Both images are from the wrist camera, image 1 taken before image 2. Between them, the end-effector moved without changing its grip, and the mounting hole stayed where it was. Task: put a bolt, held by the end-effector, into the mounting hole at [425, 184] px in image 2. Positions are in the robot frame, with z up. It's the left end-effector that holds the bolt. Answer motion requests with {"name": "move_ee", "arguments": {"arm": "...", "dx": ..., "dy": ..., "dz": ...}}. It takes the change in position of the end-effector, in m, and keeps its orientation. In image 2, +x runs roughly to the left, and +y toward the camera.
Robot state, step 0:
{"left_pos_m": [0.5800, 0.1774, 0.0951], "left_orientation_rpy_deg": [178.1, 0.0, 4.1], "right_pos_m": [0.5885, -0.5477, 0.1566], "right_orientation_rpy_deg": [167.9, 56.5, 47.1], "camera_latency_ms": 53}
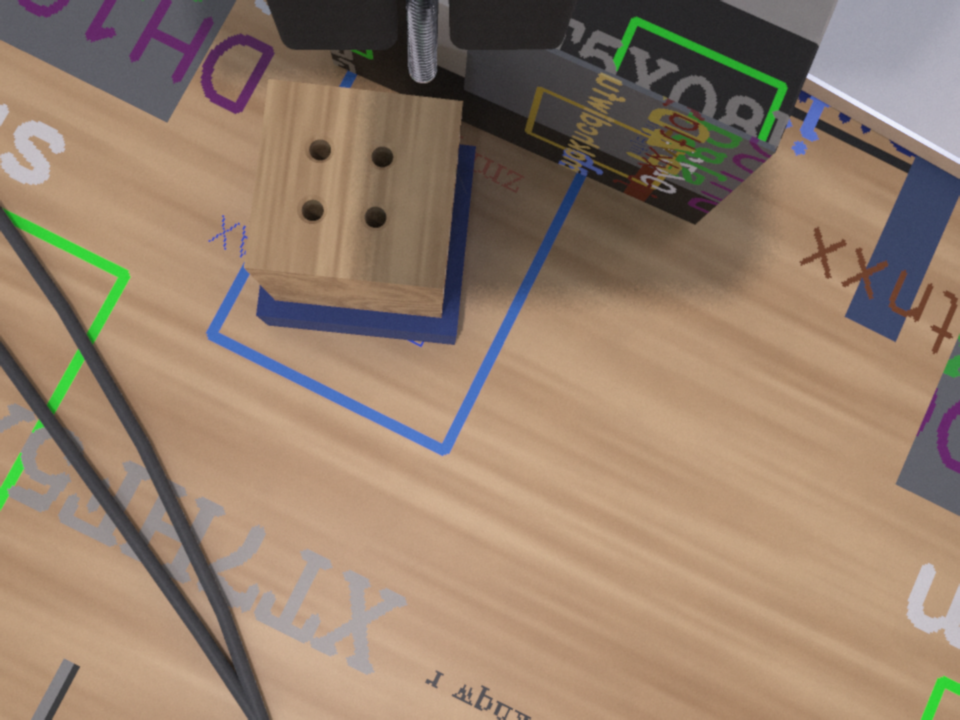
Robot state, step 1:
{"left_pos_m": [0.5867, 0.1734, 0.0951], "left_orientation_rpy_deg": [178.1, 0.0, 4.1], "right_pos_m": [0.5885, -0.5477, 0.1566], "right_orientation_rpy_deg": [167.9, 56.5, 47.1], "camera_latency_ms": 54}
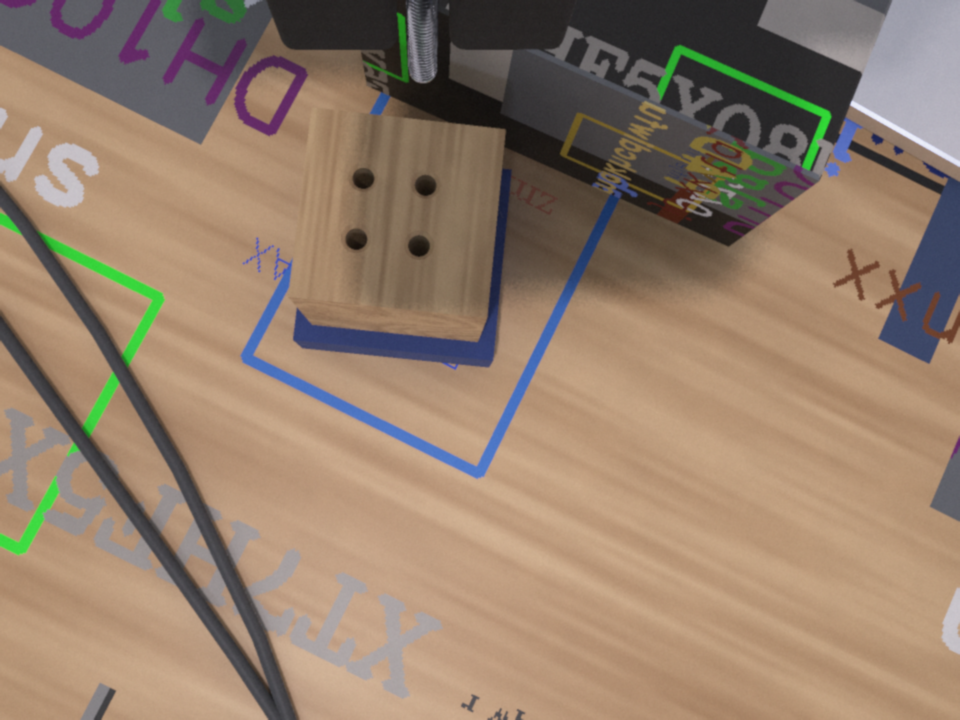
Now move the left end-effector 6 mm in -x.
{"name": "move_ee", "arguments": {"arm": "left", "dx": -0.0060, "dy": 0.0000, "dz": 0.0000}}
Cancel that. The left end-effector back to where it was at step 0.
{"name": "move_ee", "arguments": {"arm": "left", "dx": -0.0067, "dy": 0.0040, "dz": 0.0000}}
